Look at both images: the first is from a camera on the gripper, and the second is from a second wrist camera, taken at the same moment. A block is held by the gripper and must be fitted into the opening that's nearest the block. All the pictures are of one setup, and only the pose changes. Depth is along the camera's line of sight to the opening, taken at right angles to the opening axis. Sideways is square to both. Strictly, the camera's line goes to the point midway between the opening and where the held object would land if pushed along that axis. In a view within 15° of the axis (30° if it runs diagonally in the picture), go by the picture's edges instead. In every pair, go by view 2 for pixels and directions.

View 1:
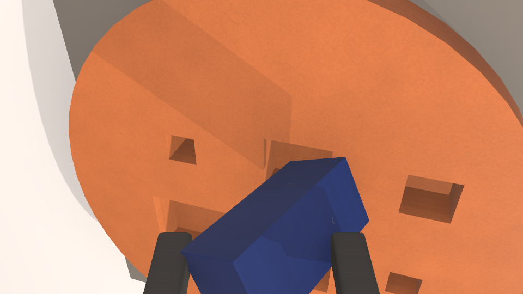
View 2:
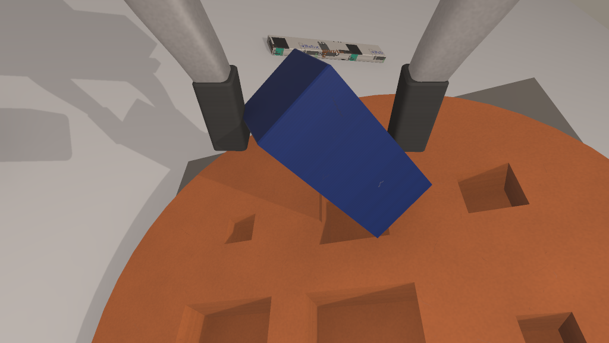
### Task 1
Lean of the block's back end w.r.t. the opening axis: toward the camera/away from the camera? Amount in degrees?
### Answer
4° away
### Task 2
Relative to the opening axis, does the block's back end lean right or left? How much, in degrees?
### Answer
20° left
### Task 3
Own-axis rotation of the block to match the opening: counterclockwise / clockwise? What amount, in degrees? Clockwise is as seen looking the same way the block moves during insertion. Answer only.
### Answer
29° clockwise
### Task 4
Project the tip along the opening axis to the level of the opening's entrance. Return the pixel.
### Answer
x=387, y=202
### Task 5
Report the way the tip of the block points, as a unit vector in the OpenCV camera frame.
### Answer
[0.64, 0.51, 0.57]

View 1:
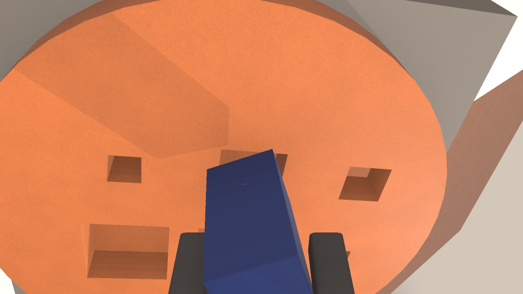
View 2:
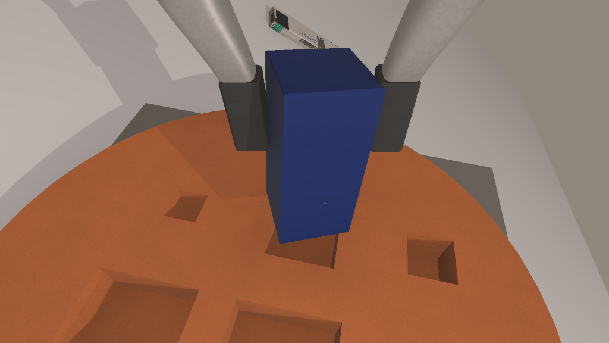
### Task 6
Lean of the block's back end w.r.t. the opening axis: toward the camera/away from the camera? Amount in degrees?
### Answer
8° away
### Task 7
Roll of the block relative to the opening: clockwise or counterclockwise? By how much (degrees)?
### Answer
25° counterclockwise
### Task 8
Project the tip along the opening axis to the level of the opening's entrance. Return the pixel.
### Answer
x=304, y=223
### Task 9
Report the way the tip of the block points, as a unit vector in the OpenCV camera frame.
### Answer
[-0.07, 0.73, 0.67]

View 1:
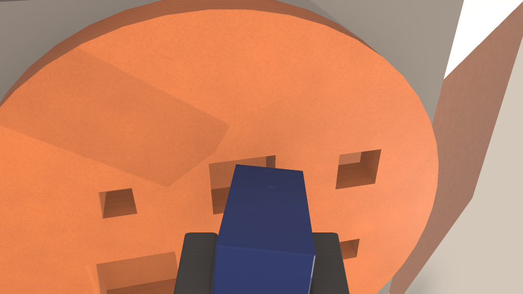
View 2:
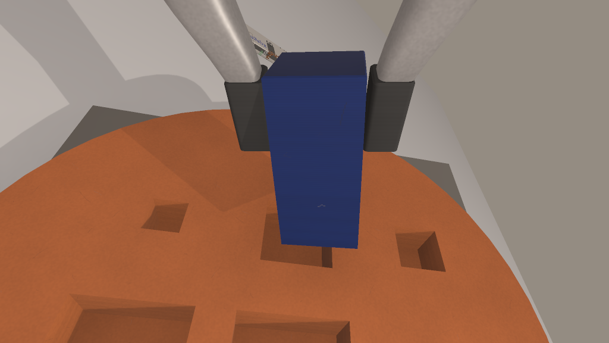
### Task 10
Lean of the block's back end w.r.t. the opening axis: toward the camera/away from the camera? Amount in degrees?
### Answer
11° away
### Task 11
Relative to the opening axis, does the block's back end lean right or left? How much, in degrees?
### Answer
18° left
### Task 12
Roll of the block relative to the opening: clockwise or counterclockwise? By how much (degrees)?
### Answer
7° clockwise
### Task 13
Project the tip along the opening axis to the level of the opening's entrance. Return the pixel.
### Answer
x=316, y=234
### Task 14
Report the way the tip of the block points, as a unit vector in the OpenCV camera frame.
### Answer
[0.05, 0.84, 0.55]

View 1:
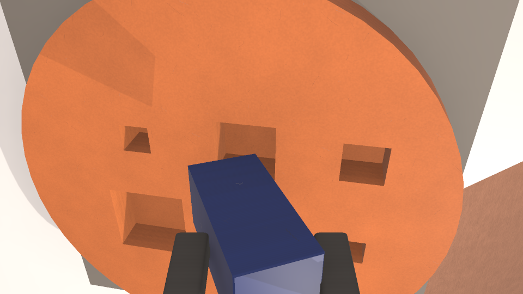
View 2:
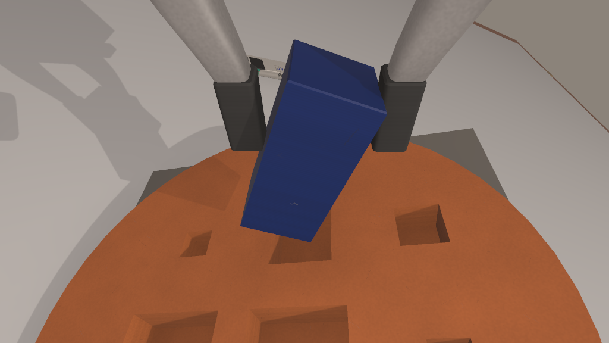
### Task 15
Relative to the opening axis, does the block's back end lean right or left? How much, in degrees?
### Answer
30° right
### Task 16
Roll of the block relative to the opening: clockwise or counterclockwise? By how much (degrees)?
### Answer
0°
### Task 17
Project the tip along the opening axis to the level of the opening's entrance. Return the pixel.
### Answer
x=293, y=239
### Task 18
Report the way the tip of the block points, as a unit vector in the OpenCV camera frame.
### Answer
[-0.32, 0.69, 0.65]

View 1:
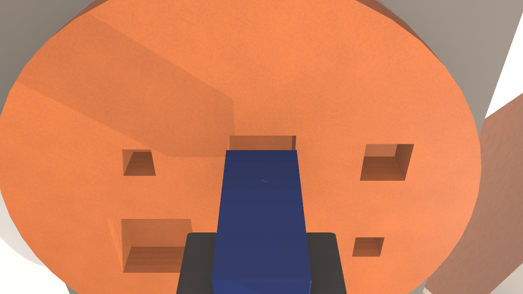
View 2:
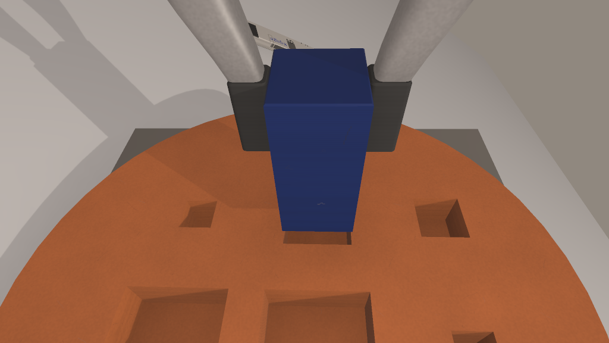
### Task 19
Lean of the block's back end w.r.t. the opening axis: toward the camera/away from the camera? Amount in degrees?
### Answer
0°
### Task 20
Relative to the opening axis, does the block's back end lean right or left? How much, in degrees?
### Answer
0°
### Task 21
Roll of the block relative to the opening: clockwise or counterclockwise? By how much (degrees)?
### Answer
0°
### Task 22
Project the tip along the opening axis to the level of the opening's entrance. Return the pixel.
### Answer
x=317, y=215
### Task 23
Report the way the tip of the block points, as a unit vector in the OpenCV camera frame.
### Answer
[0.03, 0.65, 0.76]
